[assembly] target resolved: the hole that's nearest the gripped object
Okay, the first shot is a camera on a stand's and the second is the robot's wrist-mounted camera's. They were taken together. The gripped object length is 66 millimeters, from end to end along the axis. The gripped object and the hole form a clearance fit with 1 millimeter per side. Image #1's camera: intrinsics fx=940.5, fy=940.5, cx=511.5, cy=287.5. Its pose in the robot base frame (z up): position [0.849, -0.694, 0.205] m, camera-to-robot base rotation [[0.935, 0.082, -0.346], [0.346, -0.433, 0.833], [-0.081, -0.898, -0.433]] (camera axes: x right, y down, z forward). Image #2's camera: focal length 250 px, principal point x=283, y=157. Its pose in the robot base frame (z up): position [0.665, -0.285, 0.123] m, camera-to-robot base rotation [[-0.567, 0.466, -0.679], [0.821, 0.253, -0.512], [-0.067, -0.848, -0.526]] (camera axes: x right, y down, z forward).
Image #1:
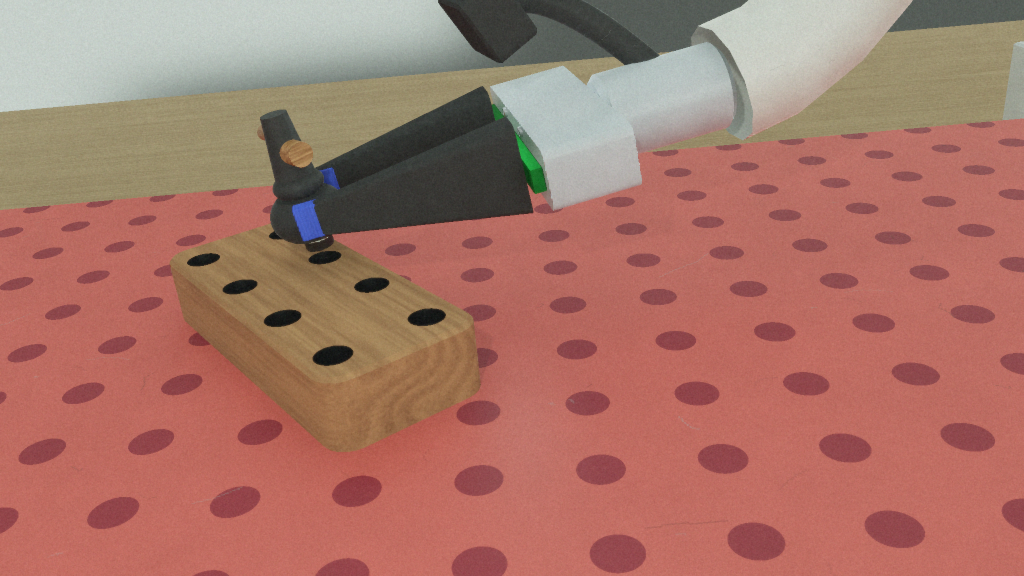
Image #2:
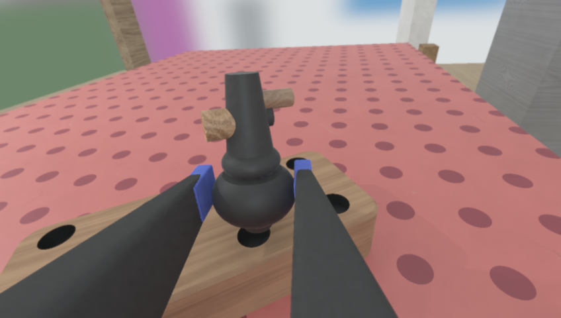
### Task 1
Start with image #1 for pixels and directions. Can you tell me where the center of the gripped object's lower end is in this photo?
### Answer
x=320, y=245

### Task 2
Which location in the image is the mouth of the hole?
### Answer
x=324, y=257

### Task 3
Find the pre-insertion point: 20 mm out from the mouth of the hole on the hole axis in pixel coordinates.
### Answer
x=317, y=218

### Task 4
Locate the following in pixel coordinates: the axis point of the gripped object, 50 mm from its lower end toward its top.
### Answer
x=285, y=147

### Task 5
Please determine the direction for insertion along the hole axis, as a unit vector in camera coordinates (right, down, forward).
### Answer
[0.08, 0.90, 0.43]

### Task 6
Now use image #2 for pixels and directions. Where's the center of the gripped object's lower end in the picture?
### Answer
x=258, y=223

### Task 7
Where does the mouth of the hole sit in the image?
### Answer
x=253, y=233

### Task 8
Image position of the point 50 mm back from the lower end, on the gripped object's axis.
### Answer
x=246, y=116

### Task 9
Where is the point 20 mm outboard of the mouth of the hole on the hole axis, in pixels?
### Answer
x=247, y=201

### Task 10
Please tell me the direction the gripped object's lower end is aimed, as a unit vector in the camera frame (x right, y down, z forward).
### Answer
[0.05, 0.92, 0.39]

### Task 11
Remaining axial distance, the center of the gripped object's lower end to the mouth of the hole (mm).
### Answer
5.3 mm

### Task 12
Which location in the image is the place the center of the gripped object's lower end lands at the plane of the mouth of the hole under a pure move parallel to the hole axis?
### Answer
x=259, y=231

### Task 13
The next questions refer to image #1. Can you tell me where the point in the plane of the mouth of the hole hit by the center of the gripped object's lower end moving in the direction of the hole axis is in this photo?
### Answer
x=322, y=255

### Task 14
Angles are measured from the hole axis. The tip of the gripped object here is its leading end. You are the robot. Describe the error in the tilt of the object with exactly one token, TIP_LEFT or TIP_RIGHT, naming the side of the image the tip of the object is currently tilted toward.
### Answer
TIP_RIGHT

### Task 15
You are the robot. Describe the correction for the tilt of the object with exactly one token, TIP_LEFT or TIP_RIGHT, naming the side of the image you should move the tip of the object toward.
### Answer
TIP_LEFT

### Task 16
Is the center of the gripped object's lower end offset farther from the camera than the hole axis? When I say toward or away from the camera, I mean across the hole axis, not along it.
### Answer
Yes

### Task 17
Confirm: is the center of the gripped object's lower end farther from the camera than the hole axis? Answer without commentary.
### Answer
Yes

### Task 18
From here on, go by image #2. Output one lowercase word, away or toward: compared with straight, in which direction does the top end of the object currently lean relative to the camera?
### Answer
away

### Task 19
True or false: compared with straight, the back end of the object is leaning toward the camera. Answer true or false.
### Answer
false
